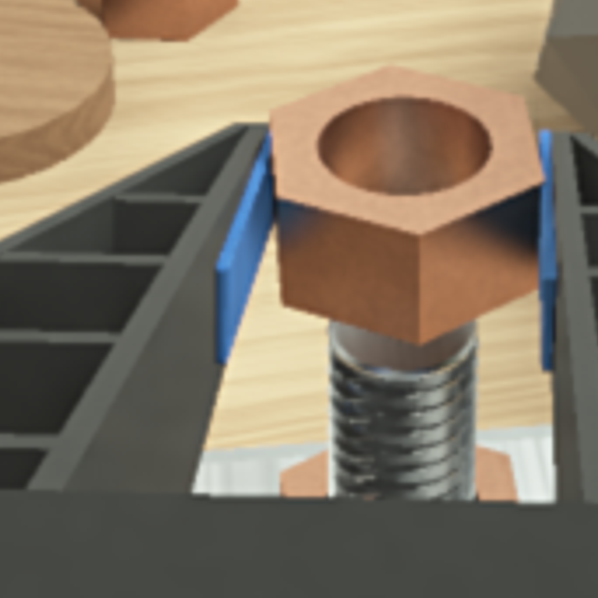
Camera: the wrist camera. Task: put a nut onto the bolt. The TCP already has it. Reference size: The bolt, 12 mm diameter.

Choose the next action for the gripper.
It's lined up and straight, so push it straight on.
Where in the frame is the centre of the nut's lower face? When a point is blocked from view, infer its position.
[404, 255]
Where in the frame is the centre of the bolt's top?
[403, 325]
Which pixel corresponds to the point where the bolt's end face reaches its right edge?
[477, 324]
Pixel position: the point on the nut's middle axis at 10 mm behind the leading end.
[404, 147]
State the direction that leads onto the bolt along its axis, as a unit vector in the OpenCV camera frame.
[-0.05, 0.84, 0.54]
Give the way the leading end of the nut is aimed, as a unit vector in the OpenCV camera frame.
[-0.05, 0.84, 0.54]
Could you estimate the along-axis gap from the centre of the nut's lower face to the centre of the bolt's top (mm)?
6 mm
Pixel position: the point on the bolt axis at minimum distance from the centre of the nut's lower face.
[403, 258]
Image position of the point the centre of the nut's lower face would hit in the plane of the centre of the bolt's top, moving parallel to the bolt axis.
[404, 321]
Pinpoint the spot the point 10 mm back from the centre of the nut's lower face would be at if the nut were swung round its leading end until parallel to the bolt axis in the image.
[405, 147]
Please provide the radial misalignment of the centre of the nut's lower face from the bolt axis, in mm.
0 mm
